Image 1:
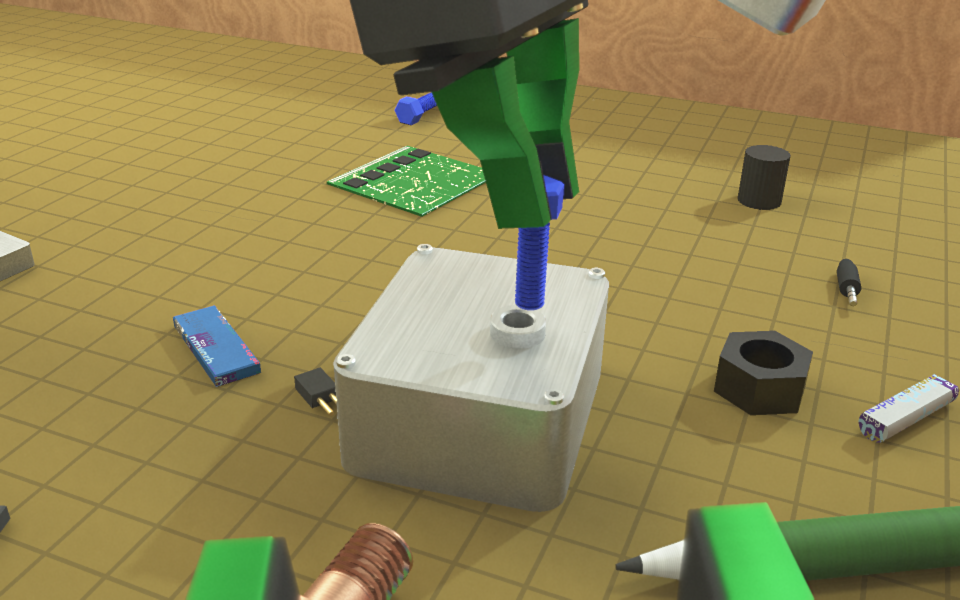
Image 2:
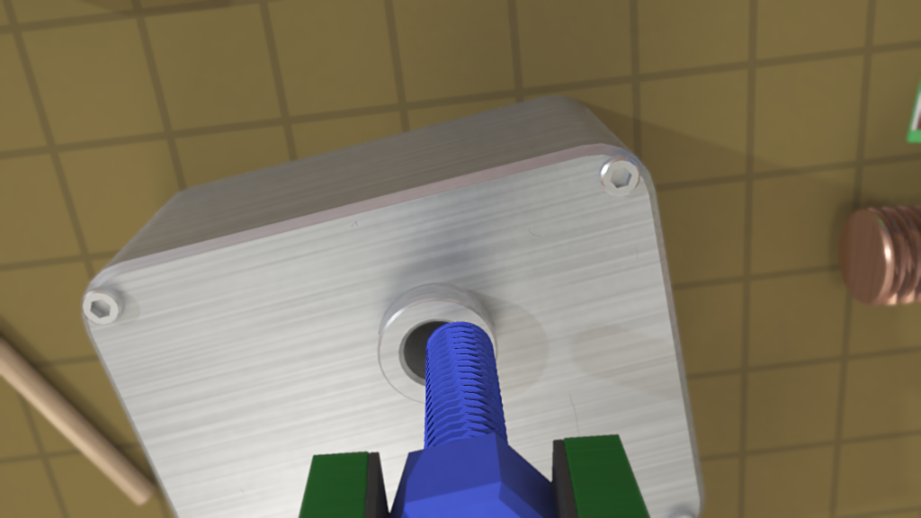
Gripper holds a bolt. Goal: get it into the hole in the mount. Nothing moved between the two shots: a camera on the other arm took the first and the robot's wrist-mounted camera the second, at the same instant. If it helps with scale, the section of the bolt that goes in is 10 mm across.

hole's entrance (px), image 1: [518, 318]
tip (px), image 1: [529, 303]
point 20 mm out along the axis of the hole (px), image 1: [520, 266]
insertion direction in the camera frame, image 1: [-0.02, 0.86, 0.51]
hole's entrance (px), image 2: [437, 353]
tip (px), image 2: [459, 350]
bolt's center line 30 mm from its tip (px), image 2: [468, 480]
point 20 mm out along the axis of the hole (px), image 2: [441, 425]
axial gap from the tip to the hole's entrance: 9.1 mm
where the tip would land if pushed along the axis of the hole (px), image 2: [457, 322]
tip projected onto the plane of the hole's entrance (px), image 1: [528, 326]

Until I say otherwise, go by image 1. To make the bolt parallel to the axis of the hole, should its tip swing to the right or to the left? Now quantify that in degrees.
right, 1°

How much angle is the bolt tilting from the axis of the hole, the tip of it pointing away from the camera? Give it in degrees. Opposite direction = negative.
-1

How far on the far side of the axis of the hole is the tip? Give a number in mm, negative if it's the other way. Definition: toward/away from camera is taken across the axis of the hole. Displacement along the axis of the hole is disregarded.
-5.0

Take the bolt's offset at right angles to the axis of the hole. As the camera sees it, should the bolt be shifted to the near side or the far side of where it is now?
the far side
